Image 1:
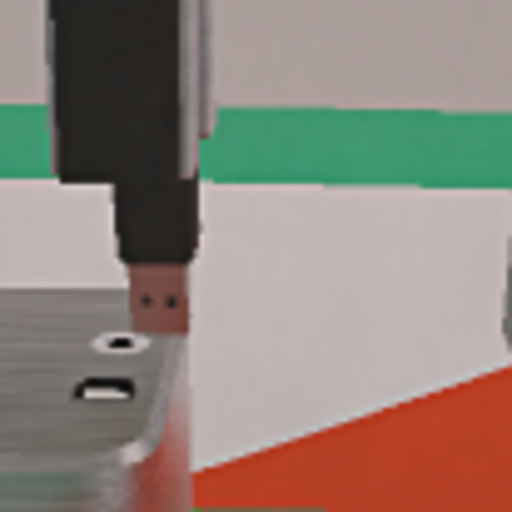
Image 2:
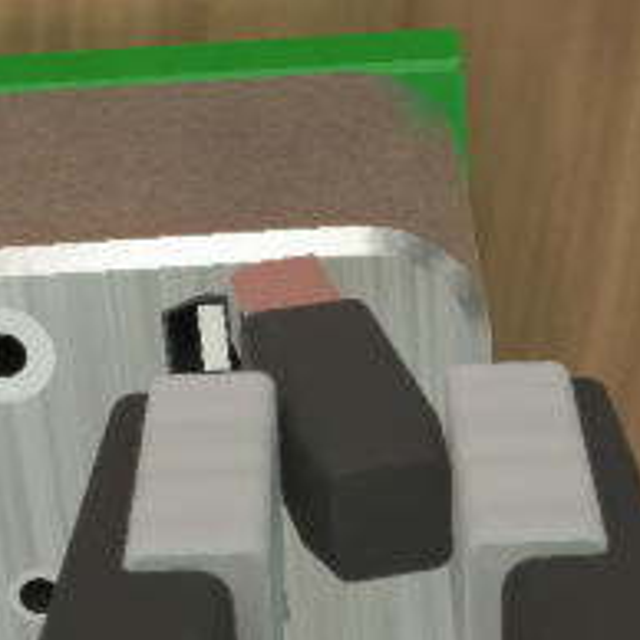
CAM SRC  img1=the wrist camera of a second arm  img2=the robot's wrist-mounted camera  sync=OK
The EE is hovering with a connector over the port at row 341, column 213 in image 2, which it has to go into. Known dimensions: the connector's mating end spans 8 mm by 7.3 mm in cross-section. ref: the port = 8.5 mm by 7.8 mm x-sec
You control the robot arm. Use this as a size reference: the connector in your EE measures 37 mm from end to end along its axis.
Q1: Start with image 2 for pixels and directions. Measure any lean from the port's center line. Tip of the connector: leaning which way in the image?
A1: Left
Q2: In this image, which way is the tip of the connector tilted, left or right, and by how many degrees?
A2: Left, 13 degrees
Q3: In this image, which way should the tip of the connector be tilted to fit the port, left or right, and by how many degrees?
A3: Right, 13 degrees
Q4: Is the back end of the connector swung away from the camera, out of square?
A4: No
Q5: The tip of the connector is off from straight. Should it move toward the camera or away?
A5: toward
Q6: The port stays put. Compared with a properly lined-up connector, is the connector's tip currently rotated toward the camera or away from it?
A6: The tip is rotated 2° away from the camera.
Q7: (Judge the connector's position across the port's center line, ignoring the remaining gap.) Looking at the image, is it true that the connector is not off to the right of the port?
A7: No
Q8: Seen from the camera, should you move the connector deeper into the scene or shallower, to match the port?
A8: Deeper
